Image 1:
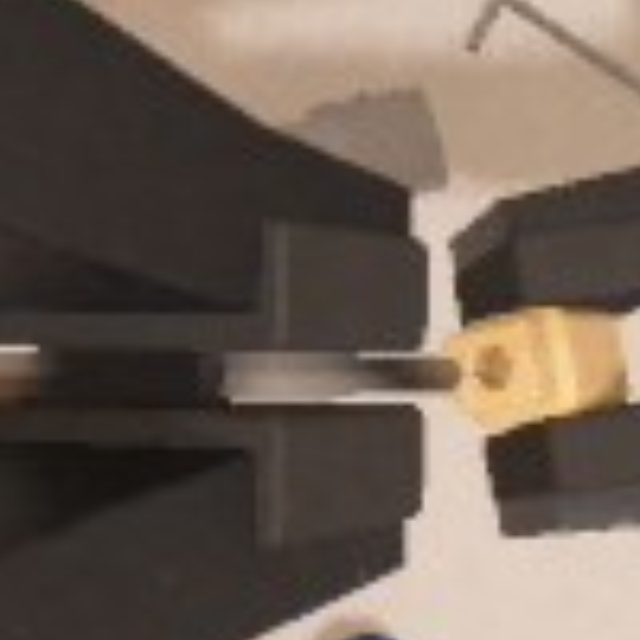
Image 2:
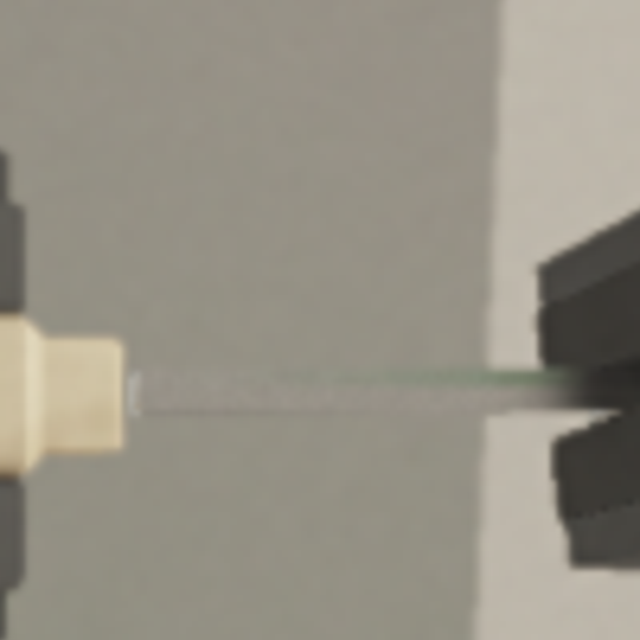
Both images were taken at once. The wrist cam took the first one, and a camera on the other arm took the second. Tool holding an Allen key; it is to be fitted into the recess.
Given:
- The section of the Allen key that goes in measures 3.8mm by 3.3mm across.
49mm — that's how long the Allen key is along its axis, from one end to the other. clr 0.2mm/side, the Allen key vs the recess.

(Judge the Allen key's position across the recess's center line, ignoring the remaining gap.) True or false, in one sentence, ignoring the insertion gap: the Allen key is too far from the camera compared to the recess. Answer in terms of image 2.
True, it is too far from the camera.
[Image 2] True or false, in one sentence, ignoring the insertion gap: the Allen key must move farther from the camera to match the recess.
False, it must not move farther from the camera.
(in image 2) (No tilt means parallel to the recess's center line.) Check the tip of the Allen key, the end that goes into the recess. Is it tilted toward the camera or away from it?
Away from it
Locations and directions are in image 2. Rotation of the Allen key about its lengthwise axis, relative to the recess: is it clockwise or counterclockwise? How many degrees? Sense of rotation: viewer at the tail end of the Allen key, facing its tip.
Hard to tell from this view: somewhere between 33° clockwise and 7° counterclockwise. I'd look again from closer, or from another side.
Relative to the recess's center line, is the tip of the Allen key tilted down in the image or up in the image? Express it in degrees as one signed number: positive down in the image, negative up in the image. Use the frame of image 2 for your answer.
0
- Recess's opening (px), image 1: [489, 367]
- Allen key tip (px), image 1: [445, 375]
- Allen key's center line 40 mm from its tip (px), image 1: [233, 373]
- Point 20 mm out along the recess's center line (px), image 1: [392, 368]
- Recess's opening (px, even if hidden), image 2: [107, 395]
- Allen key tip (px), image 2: [132, 392]
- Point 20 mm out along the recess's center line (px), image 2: [369, 393]
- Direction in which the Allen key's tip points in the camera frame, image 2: [-0.95, -0.01, -0.31]
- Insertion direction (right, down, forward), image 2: [-0.93, -0.01, -0.37]
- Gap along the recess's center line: 2.7 mm
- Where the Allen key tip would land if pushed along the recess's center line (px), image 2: [96, 393]
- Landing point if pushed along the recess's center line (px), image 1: [457, 375]
